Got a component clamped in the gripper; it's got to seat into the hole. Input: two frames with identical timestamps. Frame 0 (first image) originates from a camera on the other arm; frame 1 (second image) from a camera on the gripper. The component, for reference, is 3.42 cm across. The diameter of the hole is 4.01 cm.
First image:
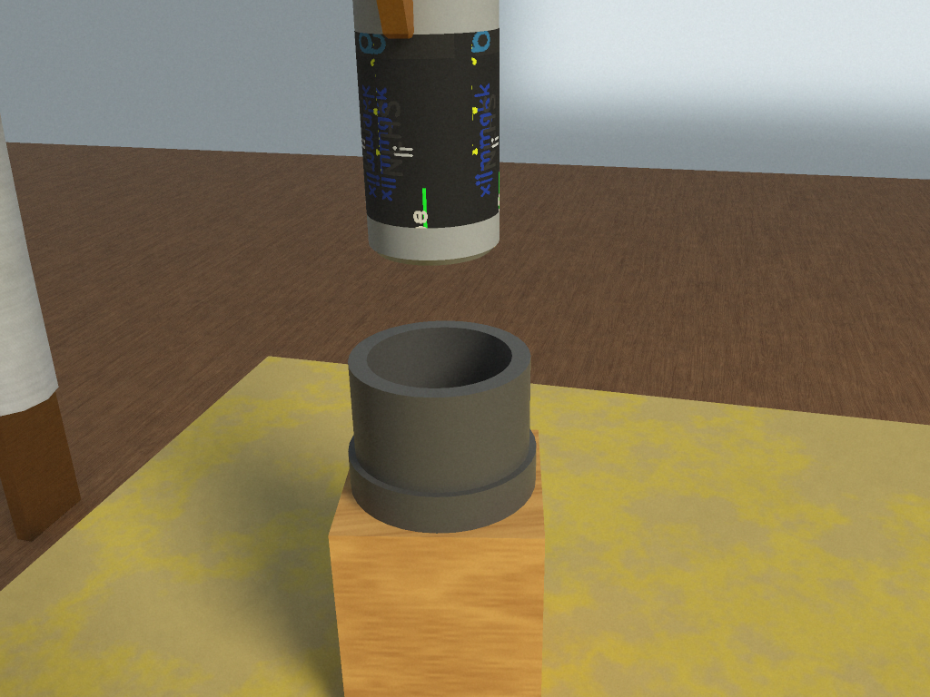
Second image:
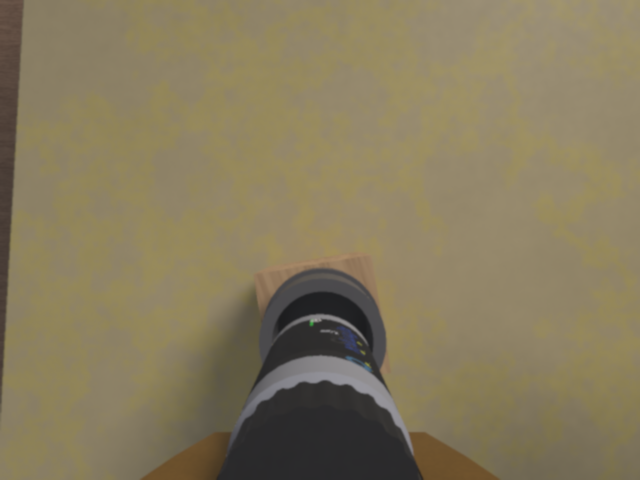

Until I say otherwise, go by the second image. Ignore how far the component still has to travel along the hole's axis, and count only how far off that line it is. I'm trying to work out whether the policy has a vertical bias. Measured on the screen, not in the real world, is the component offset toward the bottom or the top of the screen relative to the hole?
Bottom
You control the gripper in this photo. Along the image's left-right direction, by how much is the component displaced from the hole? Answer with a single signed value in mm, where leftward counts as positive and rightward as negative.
+1 mm
